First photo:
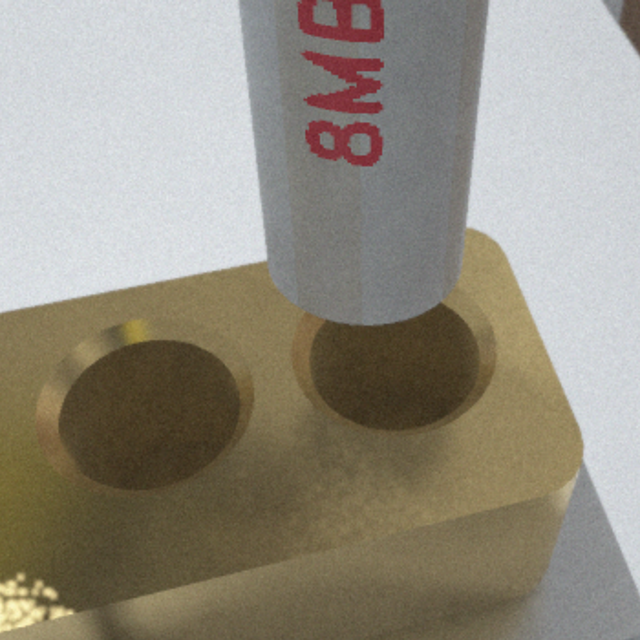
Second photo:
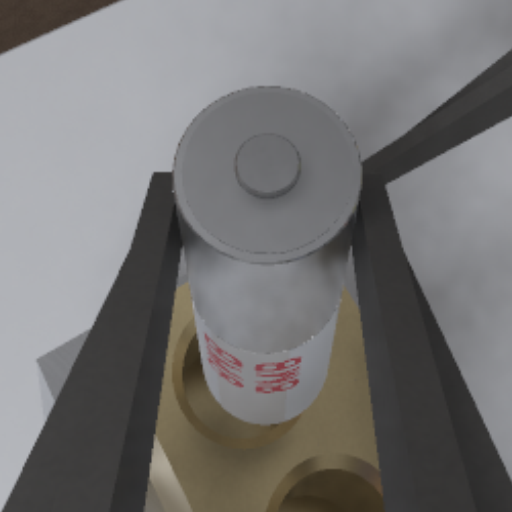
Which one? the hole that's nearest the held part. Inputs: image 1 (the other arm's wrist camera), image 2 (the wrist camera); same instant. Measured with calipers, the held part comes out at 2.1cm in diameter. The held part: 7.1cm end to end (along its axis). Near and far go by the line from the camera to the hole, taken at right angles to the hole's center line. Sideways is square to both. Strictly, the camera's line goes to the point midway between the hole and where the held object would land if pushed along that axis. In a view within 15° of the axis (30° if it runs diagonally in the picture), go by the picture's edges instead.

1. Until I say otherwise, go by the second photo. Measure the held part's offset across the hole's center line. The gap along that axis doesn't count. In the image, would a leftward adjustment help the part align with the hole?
Yes
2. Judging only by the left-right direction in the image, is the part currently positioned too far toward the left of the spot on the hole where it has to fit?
No
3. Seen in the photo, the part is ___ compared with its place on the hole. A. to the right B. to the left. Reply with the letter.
A
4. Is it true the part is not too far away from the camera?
Yes
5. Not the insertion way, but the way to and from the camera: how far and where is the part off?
1.5 mm too close to the camera
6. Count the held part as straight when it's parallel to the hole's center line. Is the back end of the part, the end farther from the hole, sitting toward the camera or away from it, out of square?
Toward the camera
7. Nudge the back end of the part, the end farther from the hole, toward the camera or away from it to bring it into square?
Away from it
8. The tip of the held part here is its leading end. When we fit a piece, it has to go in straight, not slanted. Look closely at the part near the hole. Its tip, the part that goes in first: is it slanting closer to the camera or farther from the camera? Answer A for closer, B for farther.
B
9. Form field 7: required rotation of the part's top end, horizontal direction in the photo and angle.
Right, 7°
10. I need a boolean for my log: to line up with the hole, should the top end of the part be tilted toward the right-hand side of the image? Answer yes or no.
yes
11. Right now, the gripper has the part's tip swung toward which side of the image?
Right
